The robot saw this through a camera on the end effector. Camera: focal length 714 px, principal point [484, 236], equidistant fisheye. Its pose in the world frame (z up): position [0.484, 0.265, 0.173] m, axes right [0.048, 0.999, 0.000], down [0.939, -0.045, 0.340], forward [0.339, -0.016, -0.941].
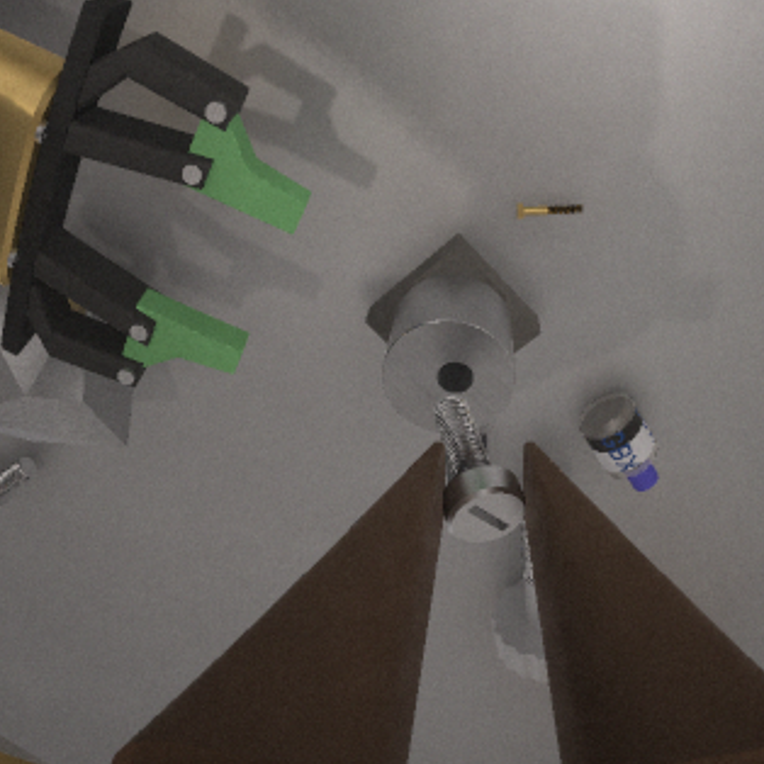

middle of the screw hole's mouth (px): [455, 377]
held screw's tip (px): [450, 409]
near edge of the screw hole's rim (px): [456, 362]
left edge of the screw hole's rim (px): [436, 376]
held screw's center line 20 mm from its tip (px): [468, 460]
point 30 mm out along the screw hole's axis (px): [451, 440]
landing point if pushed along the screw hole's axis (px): [452, 380]

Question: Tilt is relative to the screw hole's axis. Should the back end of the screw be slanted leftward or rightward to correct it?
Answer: It should be slanted leftward.

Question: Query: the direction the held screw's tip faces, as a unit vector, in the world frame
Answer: [-0.14, -0.25, -0.96]

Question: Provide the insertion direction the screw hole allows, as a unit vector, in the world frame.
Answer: [0.00, 0.00, -1.00]

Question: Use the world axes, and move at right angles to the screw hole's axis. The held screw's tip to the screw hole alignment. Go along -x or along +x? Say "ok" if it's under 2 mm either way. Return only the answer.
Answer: ok

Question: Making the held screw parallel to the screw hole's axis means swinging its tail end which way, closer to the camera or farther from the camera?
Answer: closer

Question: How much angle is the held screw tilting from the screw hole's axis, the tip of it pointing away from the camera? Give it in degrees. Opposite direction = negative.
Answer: -6.4
